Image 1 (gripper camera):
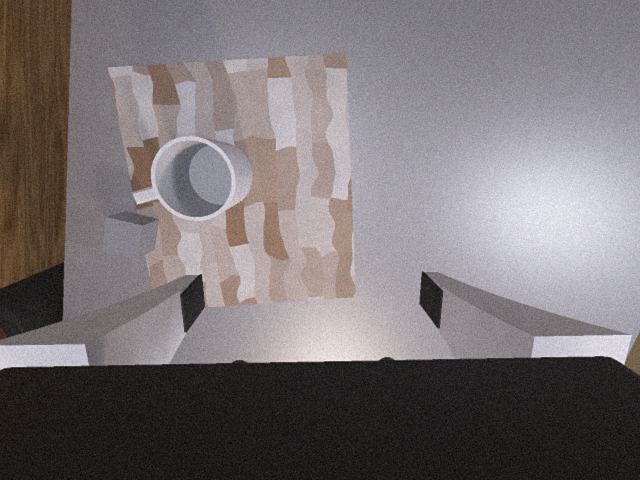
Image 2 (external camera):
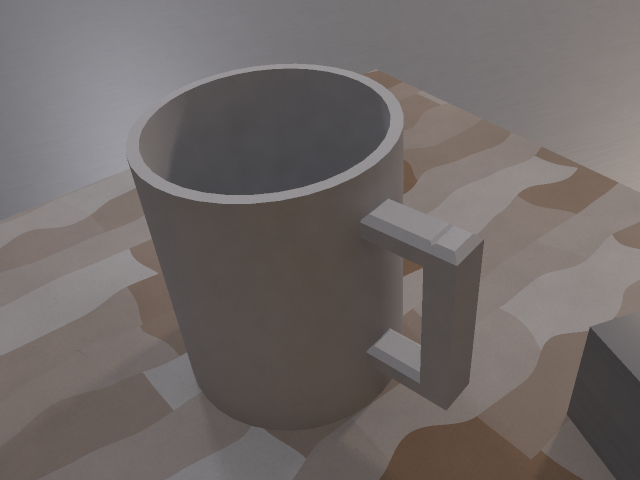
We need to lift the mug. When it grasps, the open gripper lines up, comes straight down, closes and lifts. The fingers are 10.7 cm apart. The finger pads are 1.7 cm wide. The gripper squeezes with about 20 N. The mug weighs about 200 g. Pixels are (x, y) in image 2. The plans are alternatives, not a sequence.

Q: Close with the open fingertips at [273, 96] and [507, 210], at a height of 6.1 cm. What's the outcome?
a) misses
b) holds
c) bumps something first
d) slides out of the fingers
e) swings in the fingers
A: d

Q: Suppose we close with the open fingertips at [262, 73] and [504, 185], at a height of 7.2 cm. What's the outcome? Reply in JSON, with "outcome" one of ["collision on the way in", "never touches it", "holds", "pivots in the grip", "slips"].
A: {"outcome": "slips"}

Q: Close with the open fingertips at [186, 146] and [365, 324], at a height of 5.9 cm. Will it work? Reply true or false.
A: true

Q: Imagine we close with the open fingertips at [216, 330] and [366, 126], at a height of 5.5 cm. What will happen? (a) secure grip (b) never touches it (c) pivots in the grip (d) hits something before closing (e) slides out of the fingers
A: a

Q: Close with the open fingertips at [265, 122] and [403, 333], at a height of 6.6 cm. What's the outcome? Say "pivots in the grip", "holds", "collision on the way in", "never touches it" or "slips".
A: holds

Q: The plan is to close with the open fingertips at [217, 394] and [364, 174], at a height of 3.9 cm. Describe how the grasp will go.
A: It's held firmly, and lifts cleanly.
